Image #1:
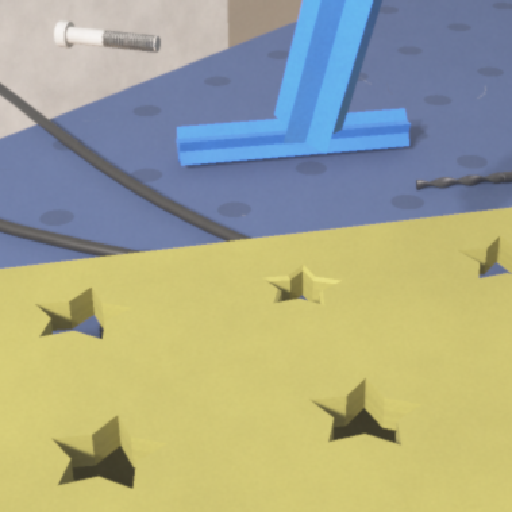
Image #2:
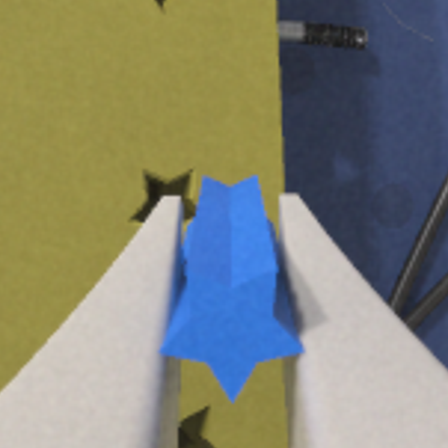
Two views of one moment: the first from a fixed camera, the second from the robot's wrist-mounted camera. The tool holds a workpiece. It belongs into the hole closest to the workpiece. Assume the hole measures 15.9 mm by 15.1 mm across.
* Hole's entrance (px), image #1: x=300, y=285
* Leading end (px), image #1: x=307, y=129
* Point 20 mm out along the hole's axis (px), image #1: x=301, y=208
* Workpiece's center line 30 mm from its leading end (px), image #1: x=340, y=10
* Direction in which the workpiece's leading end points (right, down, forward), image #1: [-0.19, 0.62, 0.76]
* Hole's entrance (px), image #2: x=170, y=206
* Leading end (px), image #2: x=230, y=211
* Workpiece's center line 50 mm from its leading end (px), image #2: x=231, y=261
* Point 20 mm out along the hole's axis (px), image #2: x=201, y=206
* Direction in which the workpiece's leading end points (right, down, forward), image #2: [0.03, 0.02, 1.00]
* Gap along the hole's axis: 39.0 mm
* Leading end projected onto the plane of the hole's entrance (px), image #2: x=166, y=210
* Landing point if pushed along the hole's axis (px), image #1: x=305, y=287

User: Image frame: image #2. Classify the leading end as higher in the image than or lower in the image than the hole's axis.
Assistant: Lower

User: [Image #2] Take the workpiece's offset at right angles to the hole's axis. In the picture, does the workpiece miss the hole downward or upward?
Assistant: It misses downward in the picture.

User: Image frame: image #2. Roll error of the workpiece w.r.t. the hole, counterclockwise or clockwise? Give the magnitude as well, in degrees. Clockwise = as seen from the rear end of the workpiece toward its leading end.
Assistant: 0°

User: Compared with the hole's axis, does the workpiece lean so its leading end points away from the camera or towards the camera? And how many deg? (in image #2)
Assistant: Away, 19°

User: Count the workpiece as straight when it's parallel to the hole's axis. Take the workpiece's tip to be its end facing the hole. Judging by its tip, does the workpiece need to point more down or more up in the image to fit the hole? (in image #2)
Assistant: down
